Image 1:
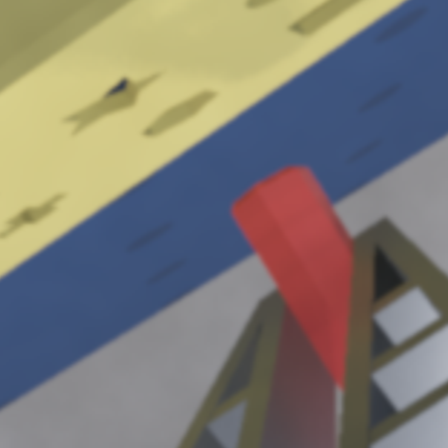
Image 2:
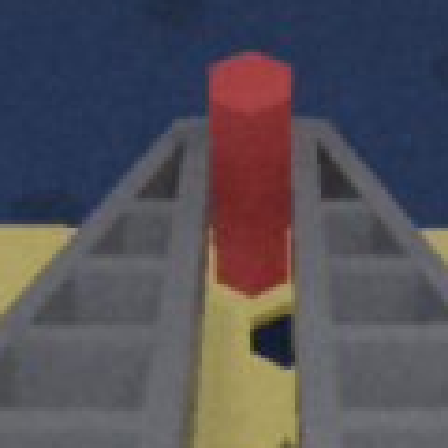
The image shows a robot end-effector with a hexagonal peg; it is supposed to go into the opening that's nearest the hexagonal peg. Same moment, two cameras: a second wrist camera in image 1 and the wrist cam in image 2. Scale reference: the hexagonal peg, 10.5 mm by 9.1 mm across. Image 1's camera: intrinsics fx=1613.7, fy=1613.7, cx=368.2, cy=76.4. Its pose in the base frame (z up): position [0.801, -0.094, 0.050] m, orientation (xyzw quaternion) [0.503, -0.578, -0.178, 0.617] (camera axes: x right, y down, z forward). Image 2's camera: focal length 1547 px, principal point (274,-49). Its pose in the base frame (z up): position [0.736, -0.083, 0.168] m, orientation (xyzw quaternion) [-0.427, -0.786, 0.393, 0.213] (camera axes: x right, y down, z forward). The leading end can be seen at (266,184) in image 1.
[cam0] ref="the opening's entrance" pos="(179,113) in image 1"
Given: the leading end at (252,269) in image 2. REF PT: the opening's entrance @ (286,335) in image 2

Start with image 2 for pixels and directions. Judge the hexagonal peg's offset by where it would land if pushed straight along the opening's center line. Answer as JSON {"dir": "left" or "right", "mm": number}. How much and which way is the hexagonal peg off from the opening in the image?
{"dir": "left", "mm": 4.3}

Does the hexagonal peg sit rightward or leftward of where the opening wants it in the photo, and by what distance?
Leftward, 4.3 mm
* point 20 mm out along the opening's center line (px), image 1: (270,259)
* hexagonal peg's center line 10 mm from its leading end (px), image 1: (313,258)
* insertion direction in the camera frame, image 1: [-0.53, -0.83, 0.18]
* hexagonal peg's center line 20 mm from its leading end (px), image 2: (250,152)
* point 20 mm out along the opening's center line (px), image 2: (287,227)
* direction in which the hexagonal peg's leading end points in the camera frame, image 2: [0.00, 0.80, 0.60]
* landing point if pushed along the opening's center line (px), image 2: (253,335)
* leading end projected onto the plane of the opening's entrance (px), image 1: (209,93)
